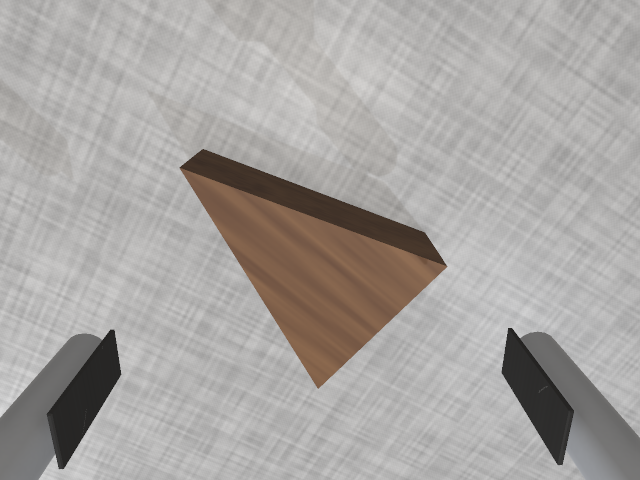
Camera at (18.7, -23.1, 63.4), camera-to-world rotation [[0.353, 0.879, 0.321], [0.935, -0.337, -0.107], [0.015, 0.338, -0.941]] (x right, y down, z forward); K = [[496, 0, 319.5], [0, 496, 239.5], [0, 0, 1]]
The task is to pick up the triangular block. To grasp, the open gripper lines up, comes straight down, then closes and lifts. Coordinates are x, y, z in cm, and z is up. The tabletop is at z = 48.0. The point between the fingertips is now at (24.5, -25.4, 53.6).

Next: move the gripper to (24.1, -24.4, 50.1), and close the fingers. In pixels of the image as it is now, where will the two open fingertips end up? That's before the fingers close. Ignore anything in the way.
(185, 263) and (489, 263)

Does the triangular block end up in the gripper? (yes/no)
yes
